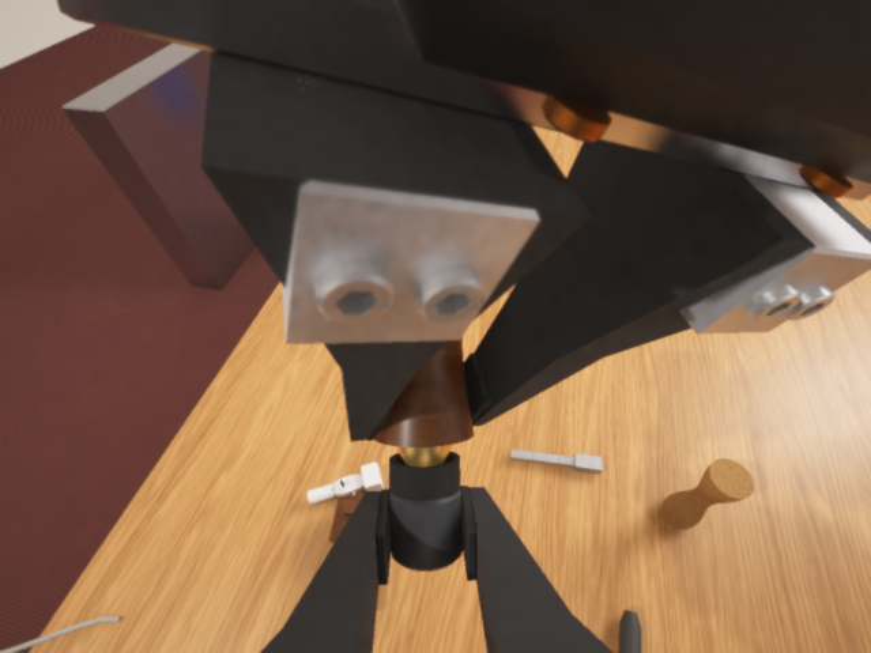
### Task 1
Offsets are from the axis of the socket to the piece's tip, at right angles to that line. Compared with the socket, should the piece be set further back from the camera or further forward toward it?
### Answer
Further back

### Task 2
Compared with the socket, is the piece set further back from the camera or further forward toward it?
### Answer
Further forward
